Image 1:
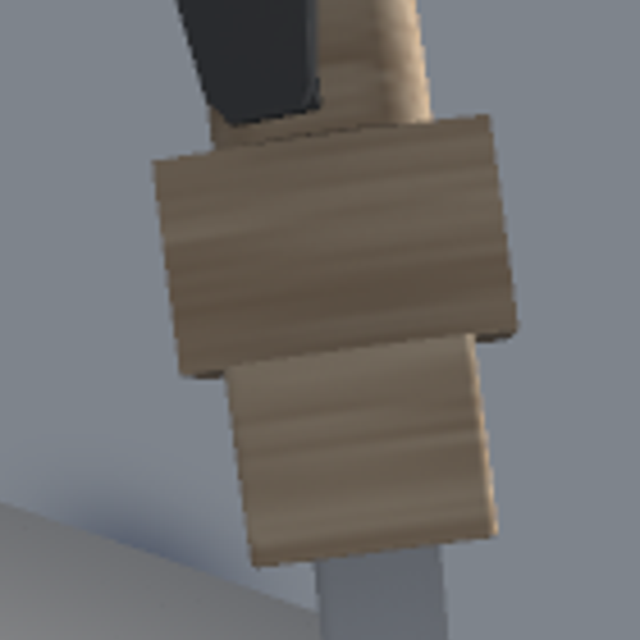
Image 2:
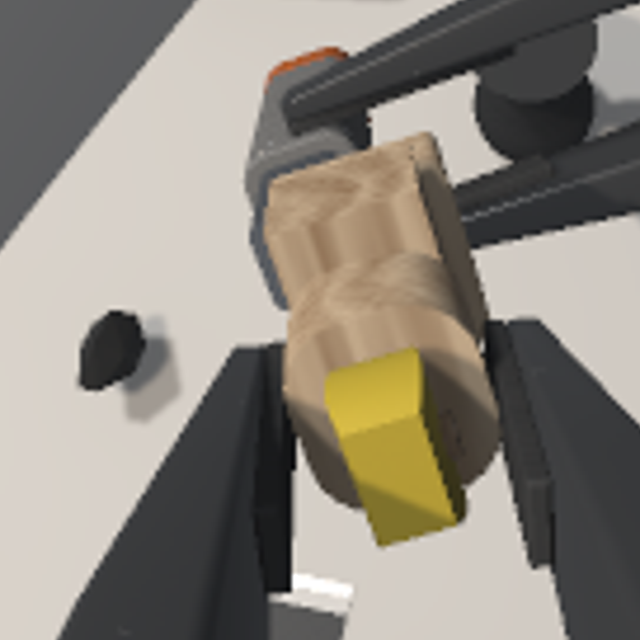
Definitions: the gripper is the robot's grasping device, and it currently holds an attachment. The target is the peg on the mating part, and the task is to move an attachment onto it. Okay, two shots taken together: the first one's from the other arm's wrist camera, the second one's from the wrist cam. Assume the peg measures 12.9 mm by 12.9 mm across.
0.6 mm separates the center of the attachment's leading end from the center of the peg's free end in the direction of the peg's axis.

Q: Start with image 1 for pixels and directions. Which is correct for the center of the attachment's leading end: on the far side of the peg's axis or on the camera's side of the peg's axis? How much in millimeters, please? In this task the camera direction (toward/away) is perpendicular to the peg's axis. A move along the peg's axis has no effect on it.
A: camera's side, 9.5 mm

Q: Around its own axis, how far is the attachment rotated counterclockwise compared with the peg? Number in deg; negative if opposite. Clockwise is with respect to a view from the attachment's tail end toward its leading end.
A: -2

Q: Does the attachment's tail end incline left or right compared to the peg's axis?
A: left

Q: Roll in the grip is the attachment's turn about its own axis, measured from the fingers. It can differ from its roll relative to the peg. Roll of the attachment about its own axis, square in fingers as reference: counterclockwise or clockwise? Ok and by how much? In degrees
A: counterclockwise, 12°

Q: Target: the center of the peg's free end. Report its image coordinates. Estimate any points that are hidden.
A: (375, 540)

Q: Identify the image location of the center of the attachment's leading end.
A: (377, 542)

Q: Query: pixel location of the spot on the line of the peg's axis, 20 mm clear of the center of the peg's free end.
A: (357, 347)

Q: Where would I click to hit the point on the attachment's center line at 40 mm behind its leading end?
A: (323, 136)

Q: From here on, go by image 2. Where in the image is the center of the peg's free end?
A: (307, 256)

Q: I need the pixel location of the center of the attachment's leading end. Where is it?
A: (375, 233)

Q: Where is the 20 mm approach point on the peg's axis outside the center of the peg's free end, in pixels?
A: (304, 307)

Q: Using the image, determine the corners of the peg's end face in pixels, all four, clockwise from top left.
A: (244, 228), (336, 195), (370, 284), (278, 315)

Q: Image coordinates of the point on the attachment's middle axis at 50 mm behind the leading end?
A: (391, 394)

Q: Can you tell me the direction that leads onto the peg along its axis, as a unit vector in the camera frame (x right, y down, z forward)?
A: [-0.03, -0.30, 0.95]

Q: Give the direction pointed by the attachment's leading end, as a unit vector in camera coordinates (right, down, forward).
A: [-0.04, -0.34, 0.94]

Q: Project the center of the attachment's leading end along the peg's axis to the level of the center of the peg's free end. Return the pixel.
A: (375, 232)

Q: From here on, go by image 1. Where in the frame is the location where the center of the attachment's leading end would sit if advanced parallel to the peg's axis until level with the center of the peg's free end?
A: (377, 548)
